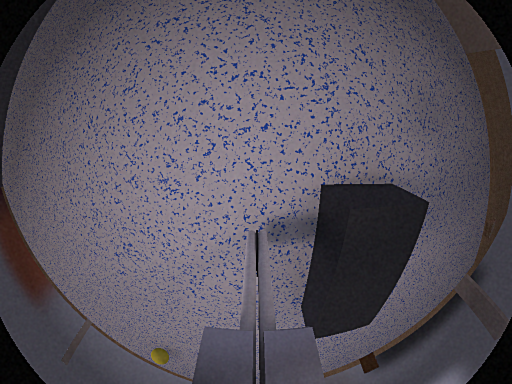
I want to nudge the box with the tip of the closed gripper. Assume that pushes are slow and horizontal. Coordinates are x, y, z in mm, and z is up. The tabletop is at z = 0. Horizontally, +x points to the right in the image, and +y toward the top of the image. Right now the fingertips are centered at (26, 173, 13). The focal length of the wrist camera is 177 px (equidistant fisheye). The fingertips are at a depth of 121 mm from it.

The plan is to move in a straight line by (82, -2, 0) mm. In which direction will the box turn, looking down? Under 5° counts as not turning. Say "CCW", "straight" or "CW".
CW

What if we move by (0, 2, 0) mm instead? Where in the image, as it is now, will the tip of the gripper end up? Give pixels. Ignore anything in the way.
(256, 241)

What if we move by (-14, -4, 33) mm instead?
(232, 280)
